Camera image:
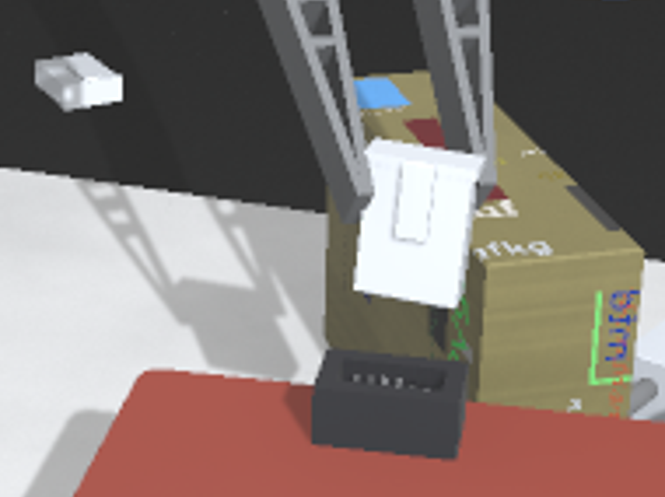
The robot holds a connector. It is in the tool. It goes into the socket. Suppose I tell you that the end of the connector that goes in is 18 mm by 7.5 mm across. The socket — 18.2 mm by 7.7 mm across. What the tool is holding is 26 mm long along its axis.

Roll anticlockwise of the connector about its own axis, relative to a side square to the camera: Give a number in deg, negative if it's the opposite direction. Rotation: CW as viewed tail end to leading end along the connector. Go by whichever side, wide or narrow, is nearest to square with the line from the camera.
-9

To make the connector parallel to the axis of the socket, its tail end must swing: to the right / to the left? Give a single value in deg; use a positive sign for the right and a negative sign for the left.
-4

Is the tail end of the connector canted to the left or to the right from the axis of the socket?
Right

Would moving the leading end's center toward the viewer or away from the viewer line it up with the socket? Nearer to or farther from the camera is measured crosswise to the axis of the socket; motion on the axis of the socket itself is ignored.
Toward

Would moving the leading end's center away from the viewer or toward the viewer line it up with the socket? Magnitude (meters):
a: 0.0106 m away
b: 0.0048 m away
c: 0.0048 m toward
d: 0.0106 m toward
d

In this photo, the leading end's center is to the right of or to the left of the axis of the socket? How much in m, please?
Right, 0.0023 m

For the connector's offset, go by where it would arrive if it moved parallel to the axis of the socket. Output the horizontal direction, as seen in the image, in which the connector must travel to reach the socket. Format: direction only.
left

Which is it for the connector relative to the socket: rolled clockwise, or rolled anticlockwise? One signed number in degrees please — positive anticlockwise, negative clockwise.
-4

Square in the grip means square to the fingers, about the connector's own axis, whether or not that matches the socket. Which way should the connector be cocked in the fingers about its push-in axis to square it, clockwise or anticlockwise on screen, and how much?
anticlockwise, 29°

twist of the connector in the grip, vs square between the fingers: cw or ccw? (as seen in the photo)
cw

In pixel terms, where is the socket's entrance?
(391, 374)

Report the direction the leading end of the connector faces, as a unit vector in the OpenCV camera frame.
[-0.09, 0.93, 0.35]

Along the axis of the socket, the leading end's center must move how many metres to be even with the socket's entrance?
0.0105 m

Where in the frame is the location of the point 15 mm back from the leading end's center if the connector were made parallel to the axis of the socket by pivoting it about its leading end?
(412, 214)

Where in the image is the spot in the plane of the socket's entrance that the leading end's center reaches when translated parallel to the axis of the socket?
(406, 346)
